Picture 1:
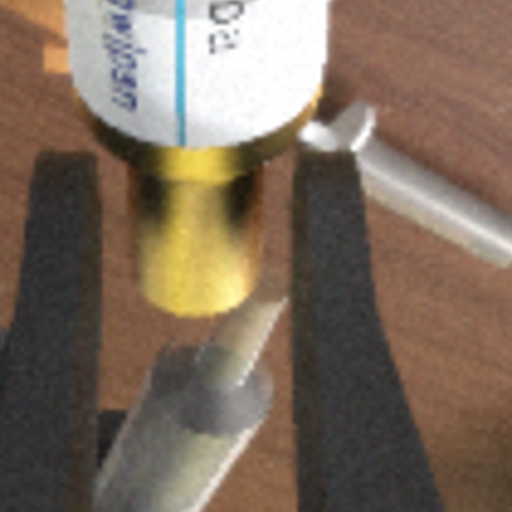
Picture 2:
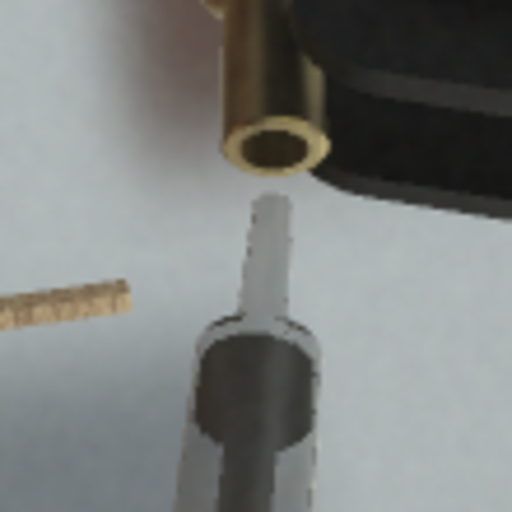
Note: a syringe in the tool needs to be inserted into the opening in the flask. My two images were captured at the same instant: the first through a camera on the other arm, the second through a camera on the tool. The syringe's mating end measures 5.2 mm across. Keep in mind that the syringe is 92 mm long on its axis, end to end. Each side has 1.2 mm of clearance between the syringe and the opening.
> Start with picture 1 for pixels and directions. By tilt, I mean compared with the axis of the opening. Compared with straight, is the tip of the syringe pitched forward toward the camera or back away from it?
The tip is pitched forward toward the camera.
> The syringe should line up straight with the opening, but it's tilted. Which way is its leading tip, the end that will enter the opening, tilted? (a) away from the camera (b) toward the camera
b
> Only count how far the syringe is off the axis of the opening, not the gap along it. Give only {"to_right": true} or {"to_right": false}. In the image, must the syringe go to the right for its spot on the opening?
{"to_right": false}
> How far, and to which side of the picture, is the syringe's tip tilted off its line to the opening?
13° to the right
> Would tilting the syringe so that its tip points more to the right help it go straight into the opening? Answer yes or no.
no
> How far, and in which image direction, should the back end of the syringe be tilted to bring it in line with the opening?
13° to the right
